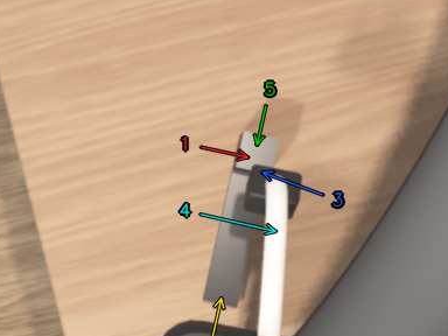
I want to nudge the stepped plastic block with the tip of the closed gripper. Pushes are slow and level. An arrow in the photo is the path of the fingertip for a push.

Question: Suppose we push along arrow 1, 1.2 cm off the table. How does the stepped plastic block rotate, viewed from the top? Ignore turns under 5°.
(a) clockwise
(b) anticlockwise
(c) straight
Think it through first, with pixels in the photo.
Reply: The push goes from (201, 147) to (247, 157).
In the photo, it goes mostly right.
The center of mass is at (244, 197).
The push's line passes above the center of mass.
Pushing right, above the center of mass, turns it clockwise.
Answer: a
